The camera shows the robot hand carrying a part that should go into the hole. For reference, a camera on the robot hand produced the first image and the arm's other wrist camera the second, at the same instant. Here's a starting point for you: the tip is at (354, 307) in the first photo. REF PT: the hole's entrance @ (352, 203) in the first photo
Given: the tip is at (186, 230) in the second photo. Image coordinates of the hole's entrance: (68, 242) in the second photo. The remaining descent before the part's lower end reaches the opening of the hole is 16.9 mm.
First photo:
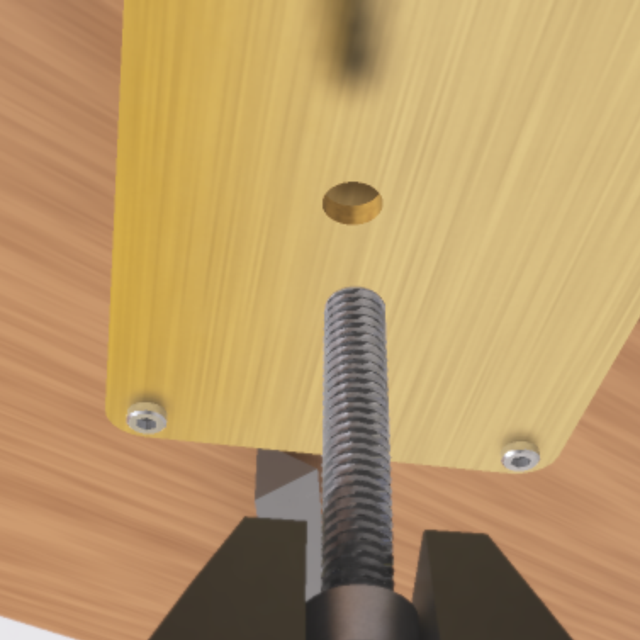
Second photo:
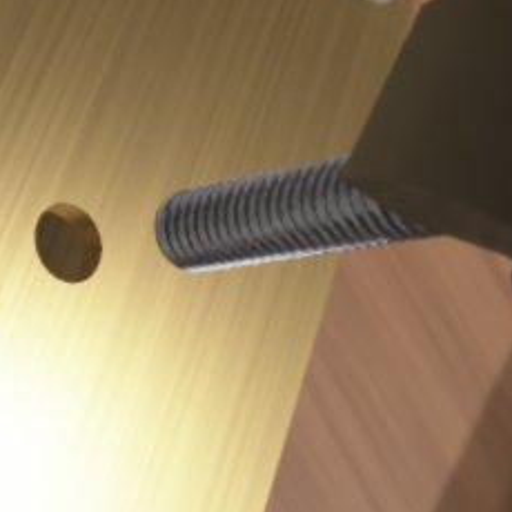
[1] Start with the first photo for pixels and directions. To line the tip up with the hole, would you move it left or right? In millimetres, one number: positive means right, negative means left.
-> 0
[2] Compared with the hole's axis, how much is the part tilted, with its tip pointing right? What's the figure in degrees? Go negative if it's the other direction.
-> -0.3
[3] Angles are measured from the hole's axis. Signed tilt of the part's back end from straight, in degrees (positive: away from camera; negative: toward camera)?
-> -7.9°
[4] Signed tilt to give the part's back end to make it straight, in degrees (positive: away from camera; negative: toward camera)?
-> +7.9°
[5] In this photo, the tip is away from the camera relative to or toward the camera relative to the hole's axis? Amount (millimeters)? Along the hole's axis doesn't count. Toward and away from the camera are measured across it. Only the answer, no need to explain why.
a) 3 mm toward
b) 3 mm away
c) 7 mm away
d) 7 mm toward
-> a
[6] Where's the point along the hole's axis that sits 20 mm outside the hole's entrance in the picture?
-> (353, 353)
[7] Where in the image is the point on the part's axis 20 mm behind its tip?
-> (356, 465)
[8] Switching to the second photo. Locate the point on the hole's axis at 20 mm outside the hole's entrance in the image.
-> (221, 181)
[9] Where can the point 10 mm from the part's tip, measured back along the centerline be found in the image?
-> (270, 216)
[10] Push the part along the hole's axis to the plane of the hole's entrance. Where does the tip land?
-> (58, 279)
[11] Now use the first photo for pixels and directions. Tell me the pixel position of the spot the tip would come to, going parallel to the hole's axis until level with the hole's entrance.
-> (354, 182)
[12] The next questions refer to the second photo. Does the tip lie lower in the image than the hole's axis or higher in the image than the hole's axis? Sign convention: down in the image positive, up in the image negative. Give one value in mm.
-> 2
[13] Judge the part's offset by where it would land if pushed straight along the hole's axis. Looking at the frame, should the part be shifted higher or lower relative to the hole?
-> Higher
